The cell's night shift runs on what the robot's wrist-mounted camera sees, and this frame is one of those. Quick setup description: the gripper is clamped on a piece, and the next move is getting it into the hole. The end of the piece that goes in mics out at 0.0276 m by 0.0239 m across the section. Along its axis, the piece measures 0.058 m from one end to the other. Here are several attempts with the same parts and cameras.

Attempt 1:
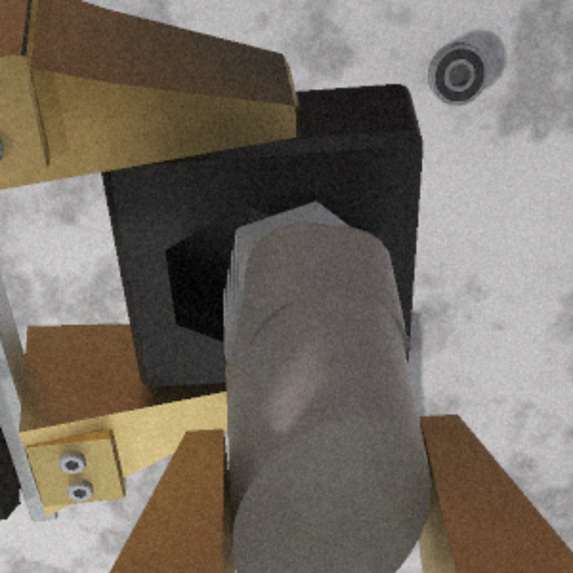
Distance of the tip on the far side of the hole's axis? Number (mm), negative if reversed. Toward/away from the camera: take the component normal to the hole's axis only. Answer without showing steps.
-3
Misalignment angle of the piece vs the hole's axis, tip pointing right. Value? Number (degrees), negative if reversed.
-1
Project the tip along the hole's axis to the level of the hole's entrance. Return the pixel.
[298, 265]
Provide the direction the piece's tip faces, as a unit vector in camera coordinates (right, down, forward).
[-0.03, -0.76, 0.65]

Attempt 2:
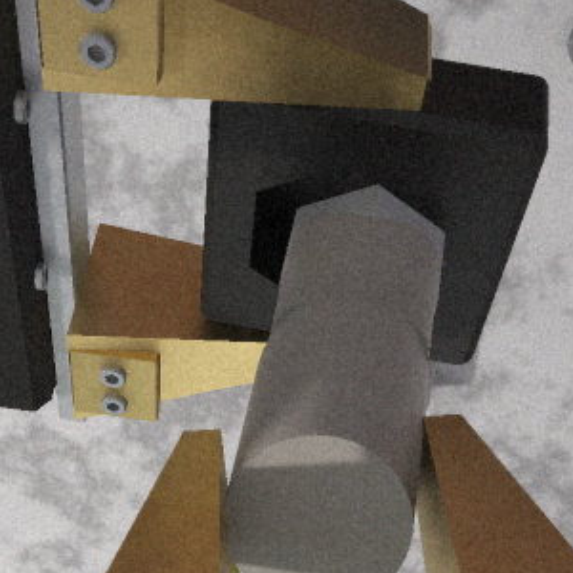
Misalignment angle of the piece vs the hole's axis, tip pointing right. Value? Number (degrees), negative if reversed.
0
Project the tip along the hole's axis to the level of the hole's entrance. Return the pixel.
[365, 249]
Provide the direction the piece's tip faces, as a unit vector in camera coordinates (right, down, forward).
[0.18, -0.80, 0.57]

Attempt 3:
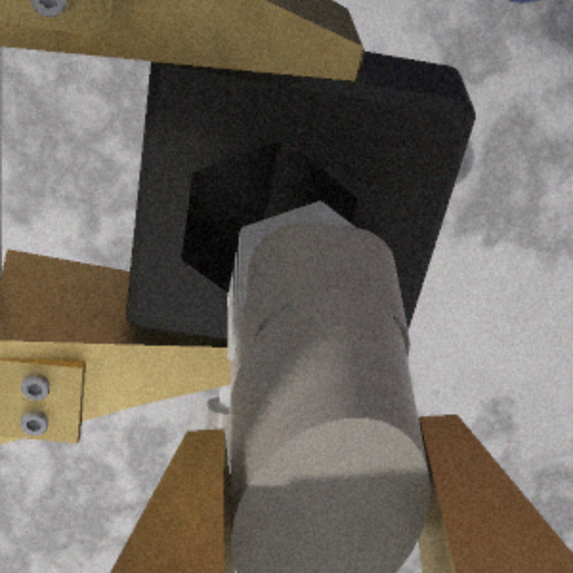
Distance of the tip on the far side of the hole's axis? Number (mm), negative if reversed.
7
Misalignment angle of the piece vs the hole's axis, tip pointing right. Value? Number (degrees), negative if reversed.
-1
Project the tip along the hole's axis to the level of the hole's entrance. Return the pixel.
[303, 263]
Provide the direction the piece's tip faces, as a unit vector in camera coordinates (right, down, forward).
[-0.02, -0.76, 0.65]

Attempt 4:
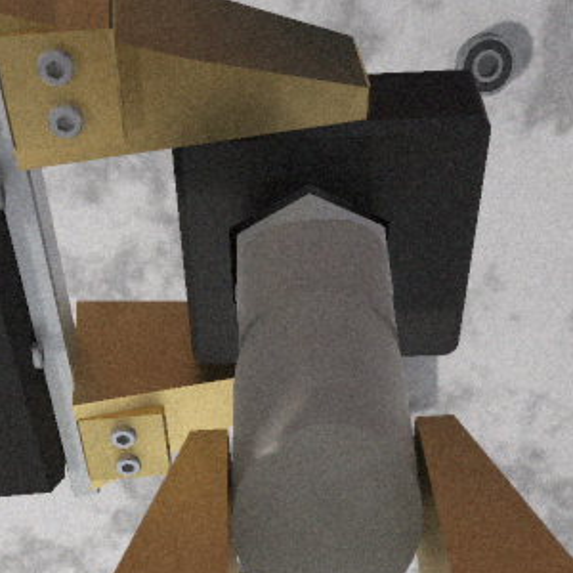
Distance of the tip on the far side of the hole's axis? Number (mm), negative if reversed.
-4
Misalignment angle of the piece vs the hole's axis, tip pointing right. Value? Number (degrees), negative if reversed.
1
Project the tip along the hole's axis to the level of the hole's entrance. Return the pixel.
[309, 242]
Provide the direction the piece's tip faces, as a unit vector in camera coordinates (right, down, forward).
[0.01, -0.78, 0.63]

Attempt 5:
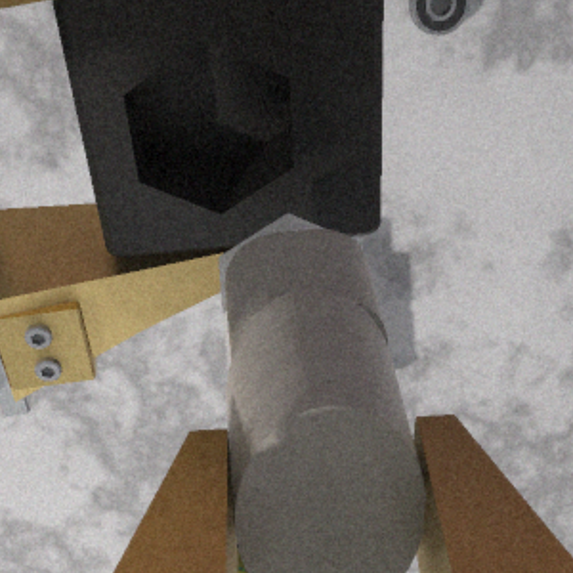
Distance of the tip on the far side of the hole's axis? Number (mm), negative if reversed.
20
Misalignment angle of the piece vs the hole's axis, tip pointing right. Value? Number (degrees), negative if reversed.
-2
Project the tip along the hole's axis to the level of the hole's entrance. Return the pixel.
[285, 229]
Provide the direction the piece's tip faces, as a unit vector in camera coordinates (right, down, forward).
[-0.06, -0.71, 0.70]

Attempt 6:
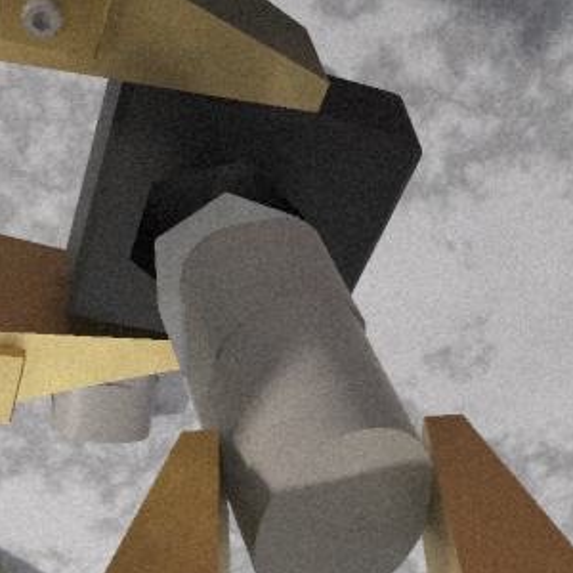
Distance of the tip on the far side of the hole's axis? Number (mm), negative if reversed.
-2
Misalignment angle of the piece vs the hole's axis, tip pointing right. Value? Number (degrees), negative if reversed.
-10
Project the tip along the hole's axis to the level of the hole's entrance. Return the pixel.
[219, 228]
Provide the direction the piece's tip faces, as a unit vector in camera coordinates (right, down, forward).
[-0.29, -0.77, 0.57]

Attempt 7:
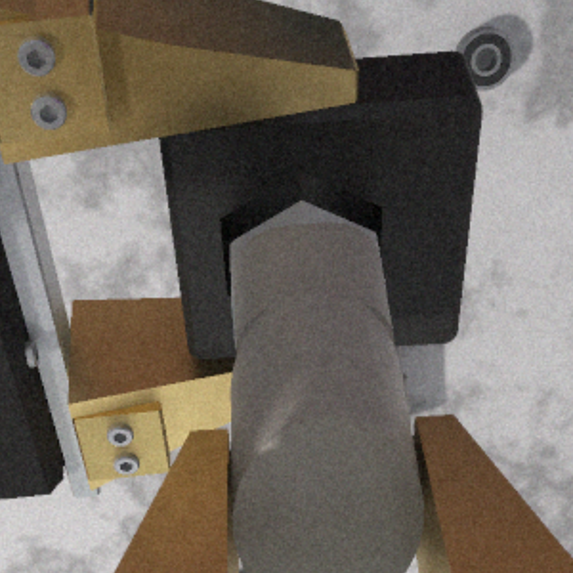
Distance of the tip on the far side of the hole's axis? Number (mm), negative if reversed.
0
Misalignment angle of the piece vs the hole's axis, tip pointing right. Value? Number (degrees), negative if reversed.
0
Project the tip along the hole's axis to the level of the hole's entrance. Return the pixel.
[302, 252]
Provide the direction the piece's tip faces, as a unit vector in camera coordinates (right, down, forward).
[-0.02, -0.76, 0.65]

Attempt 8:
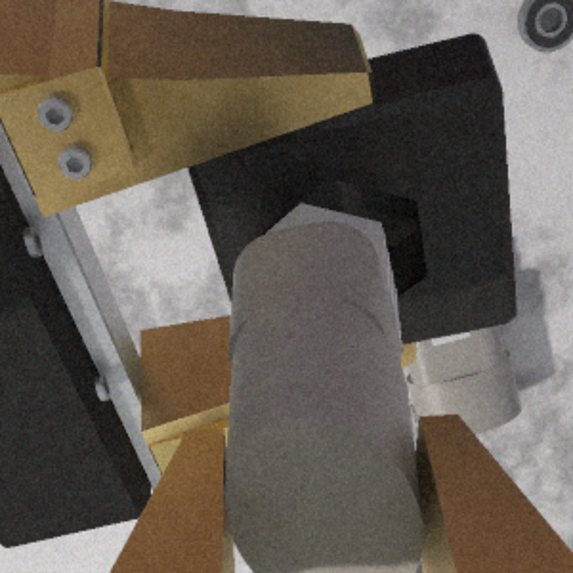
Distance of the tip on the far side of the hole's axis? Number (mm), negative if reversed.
-2
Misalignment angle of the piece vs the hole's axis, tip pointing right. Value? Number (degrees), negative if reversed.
2
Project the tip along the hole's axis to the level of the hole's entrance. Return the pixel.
[317, 249]
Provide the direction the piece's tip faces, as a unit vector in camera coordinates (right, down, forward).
[0.04, -0.75, 0.66]
